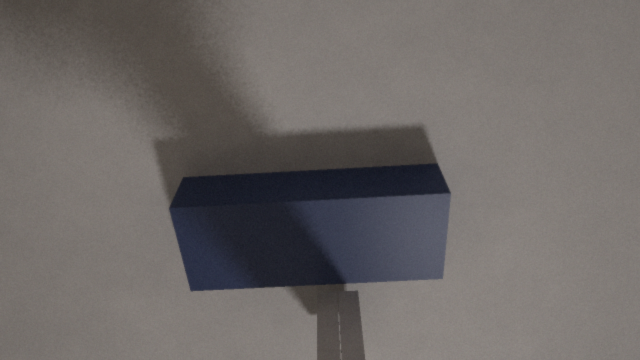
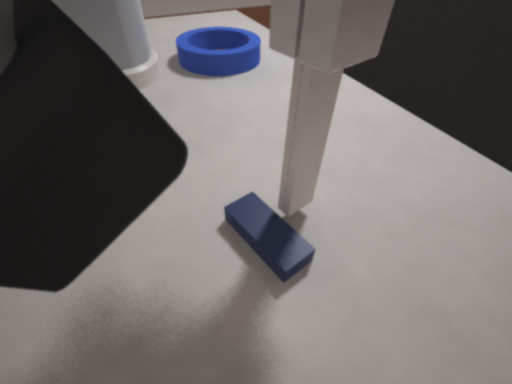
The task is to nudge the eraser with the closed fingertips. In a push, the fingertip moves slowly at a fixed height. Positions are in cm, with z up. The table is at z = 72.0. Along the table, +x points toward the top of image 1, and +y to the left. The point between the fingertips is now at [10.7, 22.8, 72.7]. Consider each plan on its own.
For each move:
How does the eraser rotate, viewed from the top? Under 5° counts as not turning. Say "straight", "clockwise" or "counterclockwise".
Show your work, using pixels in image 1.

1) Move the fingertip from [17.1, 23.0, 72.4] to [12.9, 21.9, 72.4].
Center of mass: [312, 227]
Path: [331, 54] to [380, 242]
Looking along the push, its line passes 1.3 cm left of the center of mass.
Pushing on the left turns it clockwise.
Answer: clockwise

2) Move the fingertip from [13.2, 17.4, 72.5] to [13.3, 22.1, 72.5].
Center of mass: [312, 227]
Path: [589, 232] to [371, 227]
The line of the push goes through the center of mass.
That leaves almost no lever to turn it.
Answer: straight

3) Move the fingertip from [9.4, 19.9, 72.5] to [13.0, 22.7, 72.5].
Center of mass: [312, 227]
Path: [450, 349] to [345, 238]
Looking along the push, its line passes 0.3 cm right of the center of mass.
The fingertip meets that side 34° from head-on, so it slides along it, and the force ends up right of the center of mass.
That turns it counterclockwise.
Answer: counterclockwise

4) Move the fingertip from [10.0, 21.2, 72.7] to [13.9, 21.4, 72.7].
Center of mass: [312, 227]
Path: [402, 341] to [407, 209]
Looking along the push, its line passes 2.0 cm right of the center of mass.
Pushing on the right turns it counterclockwise.
Answer: counterclockwise
